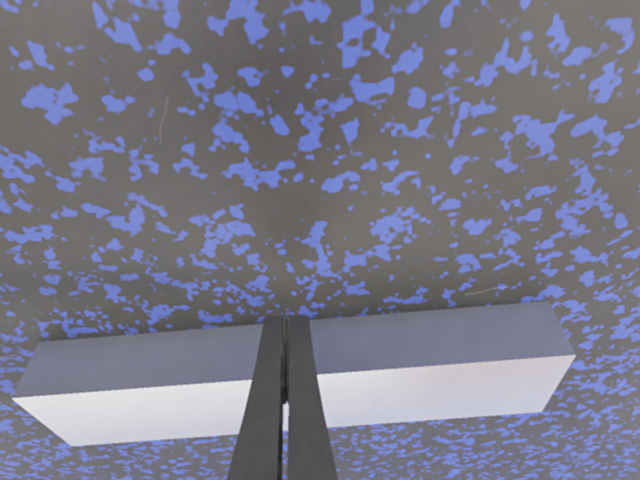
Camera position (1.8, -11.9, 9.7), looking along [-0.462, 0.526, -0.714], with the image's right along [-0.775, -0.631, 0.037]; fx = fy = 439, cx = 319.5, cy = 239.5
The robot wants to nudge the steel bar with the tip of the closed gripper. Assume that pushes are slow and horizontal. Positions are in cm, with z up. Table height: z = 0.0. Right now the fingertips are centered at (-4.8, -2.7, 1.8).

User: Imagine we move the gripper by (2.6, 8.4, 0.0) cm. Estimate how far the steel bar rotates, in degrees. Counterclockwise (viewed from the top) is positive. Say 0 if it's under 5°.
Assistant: 11

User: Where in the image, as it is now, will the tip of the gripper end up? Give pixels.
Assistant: (101, 402)

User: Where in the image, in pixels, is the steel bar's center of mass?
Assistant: (295, 377)

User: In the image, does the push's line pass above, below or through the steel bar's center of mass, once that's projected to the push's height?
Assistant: Above it
